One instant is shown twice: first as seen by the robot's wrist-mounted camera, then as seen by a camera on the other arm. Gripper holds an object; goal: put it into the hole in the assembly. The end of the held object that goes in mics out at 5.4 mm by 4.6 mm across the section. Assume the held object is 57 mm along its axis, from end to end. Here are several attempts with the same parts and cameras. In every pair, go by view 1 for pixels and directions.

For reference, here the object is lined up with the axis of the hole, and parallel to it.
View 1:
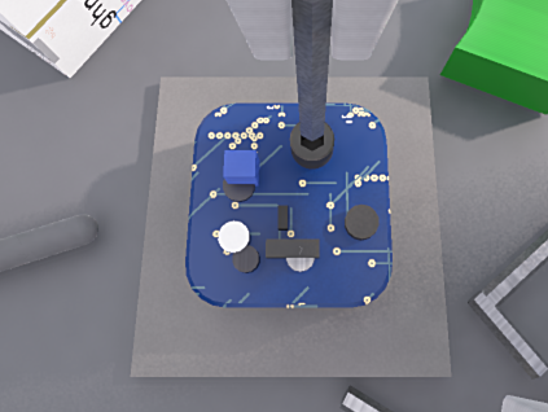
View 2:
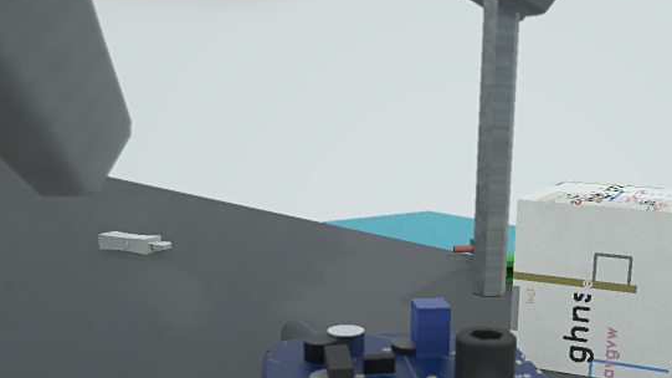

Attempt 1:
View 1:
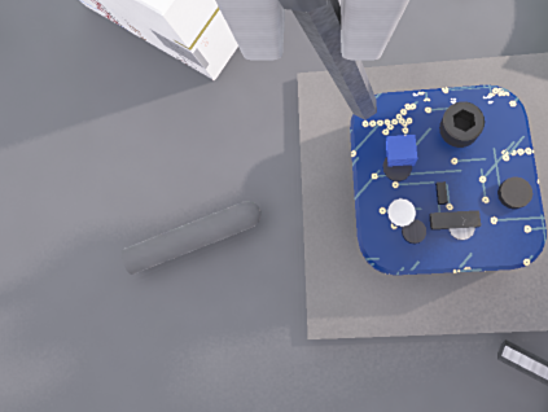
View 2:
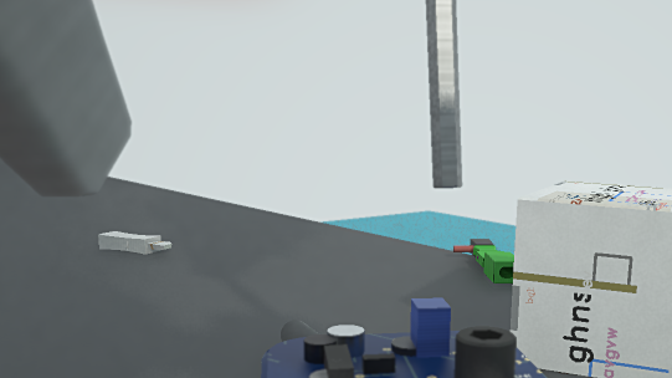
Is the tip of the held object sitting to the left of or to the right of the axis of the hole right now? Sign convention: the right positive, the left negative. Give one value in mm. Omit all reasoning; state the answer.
-20.9
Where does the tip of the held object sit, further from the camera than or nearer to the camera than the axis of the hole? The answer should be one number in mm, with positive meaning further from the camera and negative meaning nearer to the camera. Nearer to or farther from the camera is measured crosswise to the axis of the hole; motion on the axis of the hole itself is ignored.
-9.5
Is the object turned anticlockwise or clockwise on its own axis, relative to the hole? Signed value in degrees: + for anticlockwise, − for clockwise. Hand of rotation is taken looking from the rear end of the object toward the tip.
-2

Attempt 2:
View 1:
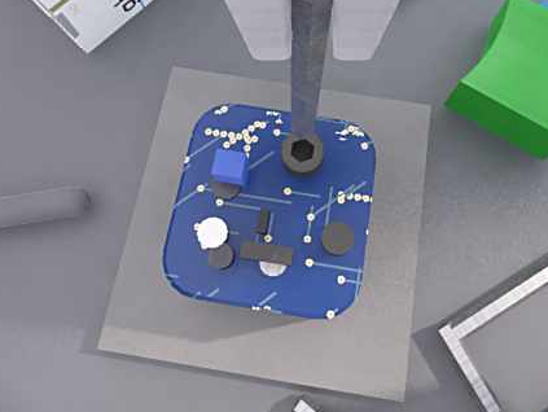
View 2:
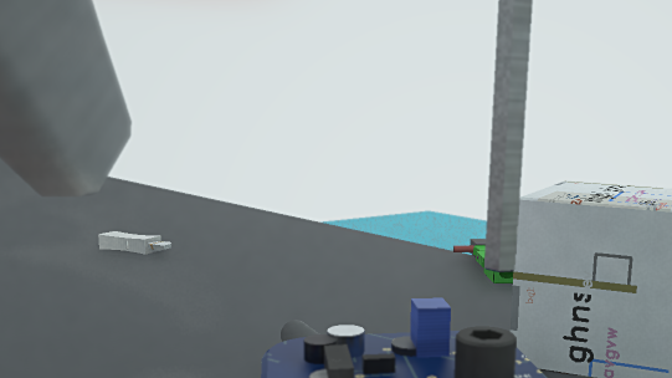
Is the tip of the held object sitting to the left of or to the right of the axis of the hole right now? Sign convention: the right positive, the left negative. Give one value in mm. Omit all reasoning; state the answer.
0.0
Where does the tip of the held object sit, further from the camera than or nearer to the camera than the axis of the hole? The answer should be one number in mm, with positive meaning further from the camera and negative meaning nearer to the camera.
1.8
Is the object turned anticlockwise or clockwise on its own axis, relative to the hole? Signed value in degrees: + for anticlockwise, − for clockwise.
9

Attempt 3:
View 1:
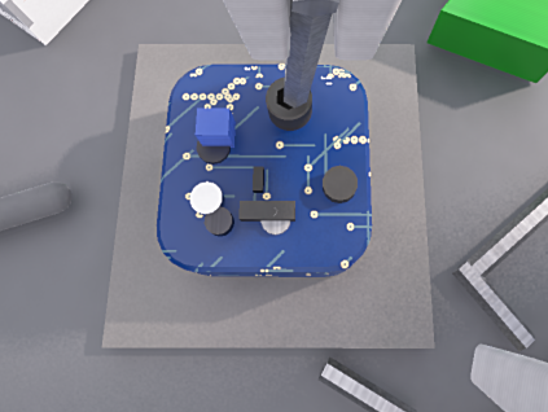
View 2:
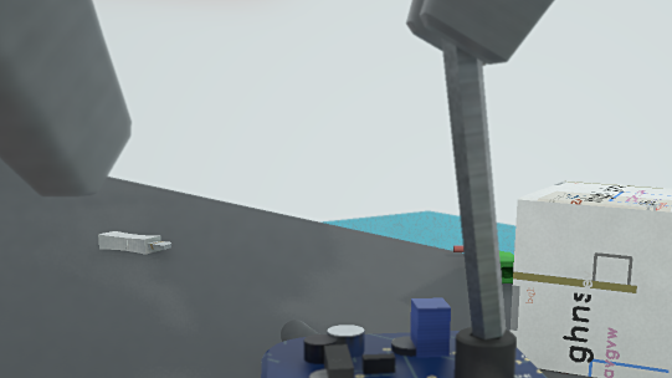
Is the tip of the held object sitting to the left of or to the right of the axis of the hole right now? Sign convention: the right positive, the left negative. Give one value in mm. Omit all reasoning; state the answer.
1.3
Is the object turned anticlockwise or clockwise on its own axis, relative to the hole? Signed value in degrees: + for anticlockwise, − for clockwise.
0

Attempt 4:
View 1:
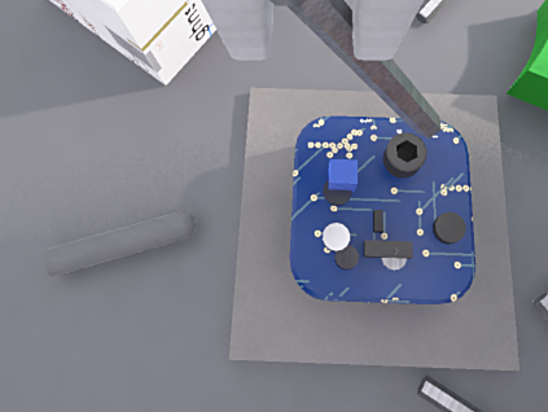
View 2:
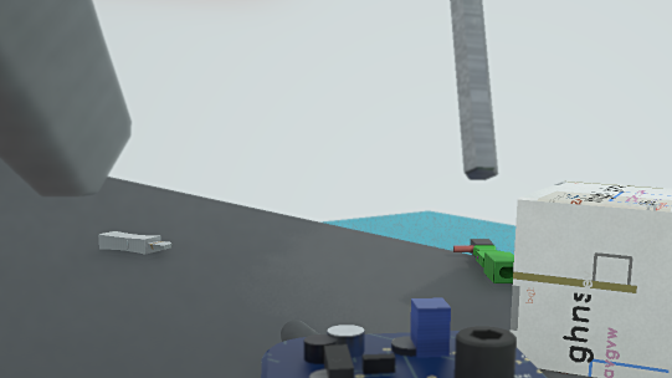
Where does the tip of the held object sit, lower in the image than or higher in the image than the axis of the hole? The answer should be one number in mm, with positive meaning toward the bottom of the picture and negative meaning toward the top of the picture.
1.9
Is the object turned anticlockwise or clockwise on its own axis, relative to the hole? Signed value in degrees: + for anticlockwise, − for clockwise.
2

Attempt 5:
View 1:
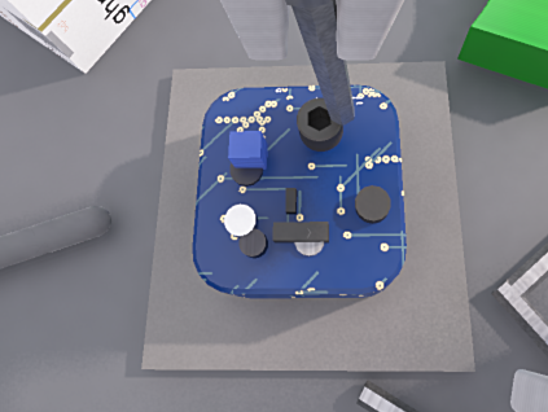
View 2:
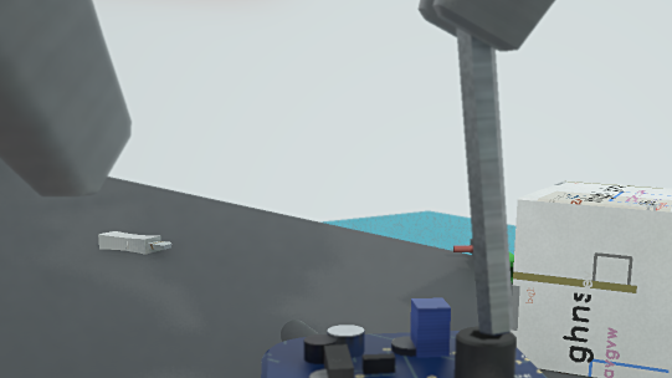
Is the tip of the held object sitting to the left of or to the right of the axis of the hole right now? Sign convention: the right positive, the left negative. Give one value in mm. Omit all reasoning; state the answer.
4.8
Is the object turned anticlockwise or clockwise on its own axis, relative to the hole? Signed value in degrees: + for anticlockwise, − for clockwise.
0
